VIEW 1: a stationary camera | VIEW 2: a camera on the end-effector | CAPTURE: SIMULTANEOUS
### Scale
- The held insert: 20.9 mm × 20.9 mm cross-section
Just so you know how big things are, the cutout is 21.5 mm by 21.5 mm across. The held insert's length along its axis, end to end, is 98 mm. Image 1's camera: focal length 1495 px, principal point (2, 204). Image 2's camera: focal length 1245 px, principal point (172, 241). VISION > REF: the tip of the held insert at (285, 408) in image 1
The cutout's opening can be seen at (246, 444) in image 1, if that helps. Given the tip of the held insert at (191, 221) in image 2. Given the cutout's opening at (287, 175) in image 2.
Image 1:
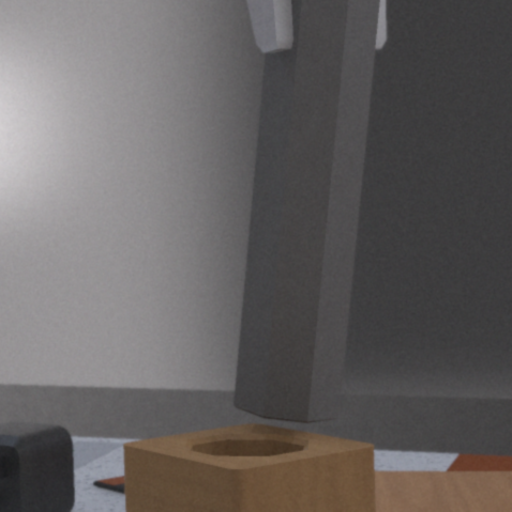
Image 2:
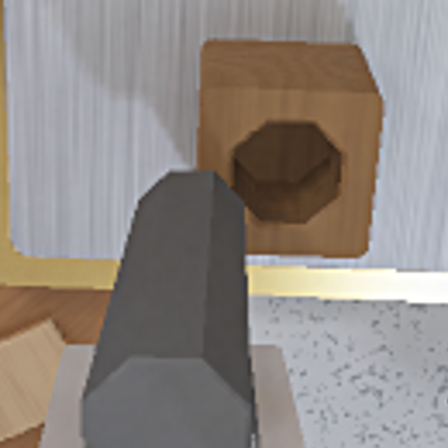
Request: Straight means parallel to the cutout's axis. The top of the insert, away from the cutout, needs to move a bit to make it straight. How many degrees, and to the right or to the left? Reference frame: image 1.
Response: 7° to the left
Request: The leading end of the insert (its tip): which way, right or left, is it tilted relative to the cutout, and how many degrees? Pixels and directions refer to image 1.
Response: Left, 7°
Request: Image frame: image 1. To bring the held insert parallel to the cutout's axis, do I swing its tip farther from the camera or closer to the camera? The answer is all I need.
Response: Closer
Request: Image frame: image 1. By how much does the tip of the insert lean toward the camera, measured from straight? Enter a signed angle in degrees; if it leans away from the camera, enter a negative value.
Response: -5°
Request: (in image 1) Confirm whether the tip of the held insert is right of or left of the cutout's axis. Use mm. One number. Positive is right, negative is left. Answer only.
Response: 8
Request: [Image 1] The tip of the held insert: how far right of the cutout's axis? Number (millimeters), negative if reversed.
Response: 8
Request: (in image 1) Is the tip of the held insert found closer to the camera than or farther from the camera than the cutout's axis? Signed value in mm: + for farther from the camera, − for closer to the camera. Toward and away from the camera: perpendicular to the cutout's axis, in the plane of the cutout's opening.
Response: 19
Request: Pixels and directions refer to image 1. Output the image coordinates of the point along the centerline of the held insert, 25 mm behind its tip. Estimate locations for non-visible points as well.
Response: (297, 288)
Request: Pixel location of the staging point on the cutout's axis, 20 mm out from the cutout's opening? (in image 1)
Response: (242, 341)
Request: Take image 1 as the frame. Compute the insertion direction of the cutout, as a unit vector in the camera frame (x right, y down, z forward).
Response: [0.04, 1.00, 0.02]
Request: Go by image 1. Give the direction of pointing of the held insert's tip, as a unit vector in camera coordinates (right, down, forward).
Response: [-0.07, 0.99, 0.12]
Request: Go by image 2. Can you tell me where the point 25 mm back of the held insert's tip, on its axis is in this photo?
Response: (186, 259)
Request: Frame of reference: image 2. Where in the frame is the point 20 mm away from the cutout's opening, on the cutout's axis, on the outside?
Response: (294, 216)
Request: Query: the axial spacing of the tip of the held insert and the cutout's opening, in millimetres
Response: 4
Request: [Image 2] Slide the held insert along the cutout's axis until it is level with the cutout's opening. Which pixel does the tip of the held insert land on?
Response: (191, 213)
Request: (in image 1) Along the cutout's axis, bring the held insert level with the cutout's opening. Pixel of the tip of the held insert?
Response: (286, 427)
